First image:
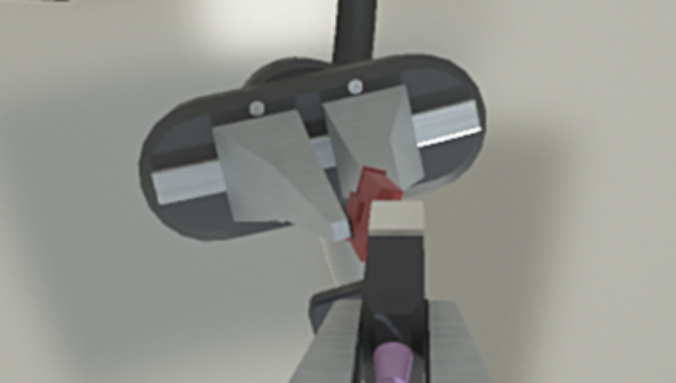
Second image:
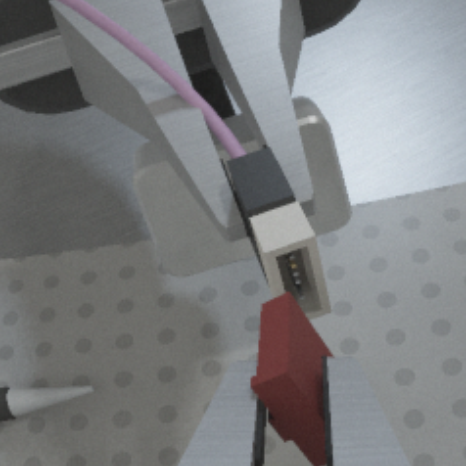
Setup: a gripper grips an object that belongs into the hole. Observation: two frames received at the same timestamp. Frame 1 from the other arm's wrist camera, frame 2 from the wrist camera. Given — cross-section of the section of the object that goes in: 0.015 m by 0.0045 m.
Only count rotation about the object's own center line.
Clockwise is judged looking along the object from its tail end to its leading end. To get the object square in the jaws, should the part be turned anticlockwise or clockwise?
Clockwise
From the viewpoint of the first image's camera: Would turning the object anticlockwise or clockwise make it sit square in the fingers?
Anticlockwise
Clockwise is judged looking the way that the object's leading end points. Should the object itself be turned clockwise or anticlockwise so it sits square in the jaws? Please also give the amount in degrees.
27° clockwise
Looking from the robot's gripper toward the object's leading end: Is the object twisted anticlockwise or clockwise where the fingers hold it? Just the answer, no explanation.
Anticlockwise
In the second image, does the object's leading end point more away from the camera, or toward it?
Away
